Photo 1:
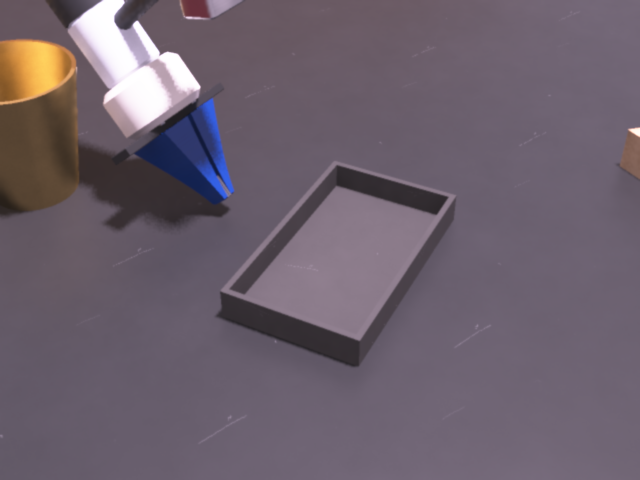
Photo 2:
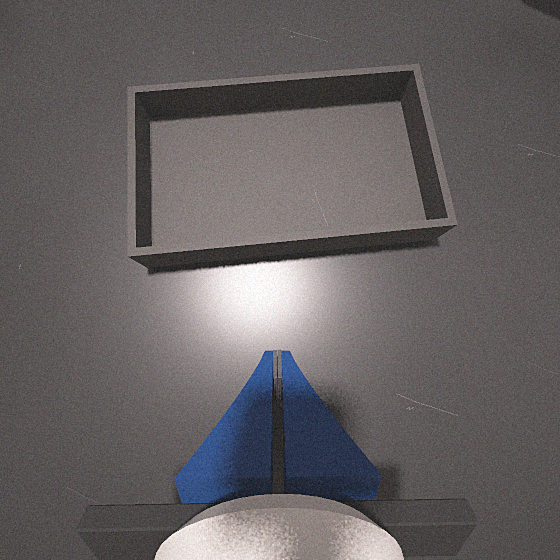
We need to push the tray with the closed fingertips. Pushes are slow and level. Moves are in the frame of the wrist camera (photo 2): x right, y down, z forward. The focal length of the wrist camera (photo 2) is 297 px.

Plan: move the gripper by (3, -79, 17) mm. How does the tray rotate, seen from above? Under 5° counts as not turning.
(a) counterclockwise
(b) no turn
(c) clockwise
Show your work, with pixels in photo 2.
The push goes from (277, 360) to (284, 204).
In photo 2, it goes mostly up.
The center of mass is at (284, 169). Projected to the push's height, it's at (284, 163).
The push's line passes through the center of mass.
Pushing up, through the center of mass, slides it with almost no turn.
Answer: b

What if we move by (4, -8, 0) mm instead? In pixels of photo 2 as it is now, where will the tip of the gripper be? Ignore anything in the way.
(286, 344)

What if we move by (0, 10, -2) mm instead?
(277, 382)

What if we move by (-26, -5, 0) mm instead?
(223, 350)

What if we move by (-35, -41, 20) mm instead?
(212, 274)
